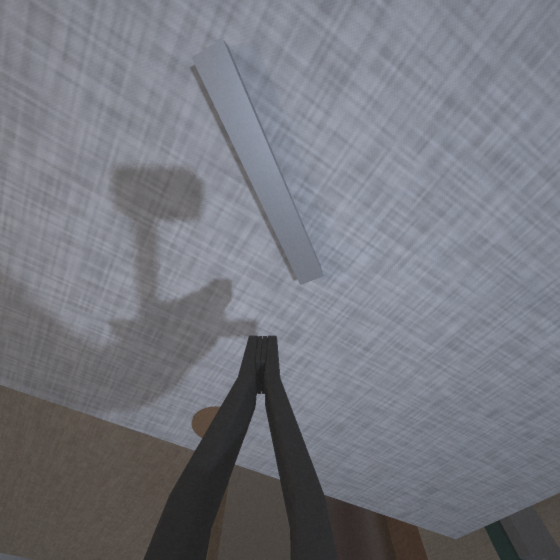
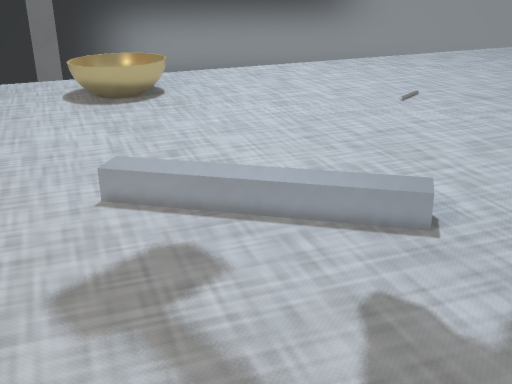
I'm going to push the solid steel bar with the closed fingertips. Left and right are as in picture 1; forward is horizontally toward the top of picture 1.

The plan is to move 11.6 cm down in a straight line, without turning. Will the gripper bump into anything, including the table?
No
